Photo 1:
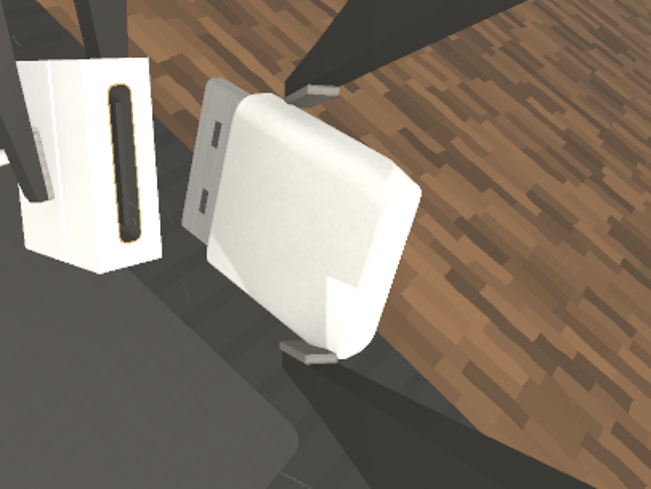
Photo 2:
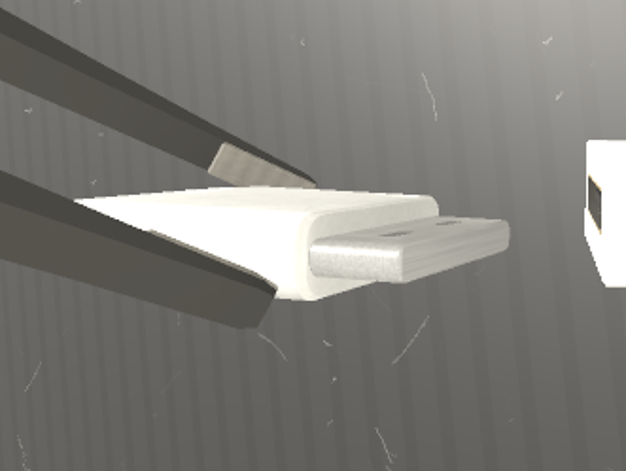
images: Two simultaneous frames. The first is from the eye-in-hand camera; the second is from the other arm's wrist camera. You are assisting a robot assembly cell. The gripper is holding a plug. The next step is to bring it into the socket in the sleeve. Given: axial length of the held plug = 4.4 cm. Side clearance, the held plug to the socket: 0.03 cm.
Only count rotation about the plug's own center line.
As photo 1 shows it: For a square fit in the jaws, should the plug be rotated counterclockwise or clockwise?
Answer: Clockwise
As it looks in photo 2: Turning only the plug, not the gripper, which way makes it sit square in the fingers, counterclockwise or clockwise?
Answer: Counterclockwise
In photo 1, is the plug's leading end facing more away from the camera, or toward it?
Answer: Away
